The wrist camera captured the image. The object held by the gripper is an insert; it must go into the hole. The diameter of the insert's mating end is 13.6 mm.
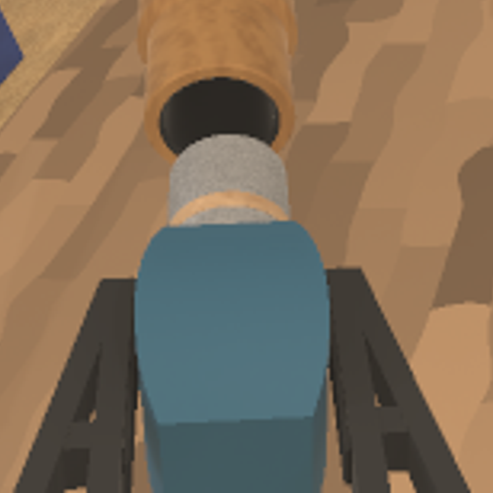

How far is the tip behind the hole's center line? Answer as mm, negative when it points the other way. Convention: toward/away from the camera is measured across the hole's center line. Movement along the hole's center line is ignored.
-2
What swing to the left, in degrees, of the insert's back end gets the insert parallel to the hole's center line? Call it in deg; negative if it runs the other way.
0
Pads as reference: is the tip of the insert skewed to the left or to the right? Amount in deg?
0°
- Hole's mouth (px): (219, 123)
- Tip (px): (227, 175)
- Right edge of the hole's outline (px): (274, 121)
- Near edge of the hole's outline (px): (218, 81)
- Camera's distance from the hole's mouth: 15.3 cm
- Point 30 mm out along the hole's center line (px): (225, 344)
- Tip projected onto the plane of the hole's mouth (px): (225, 108)
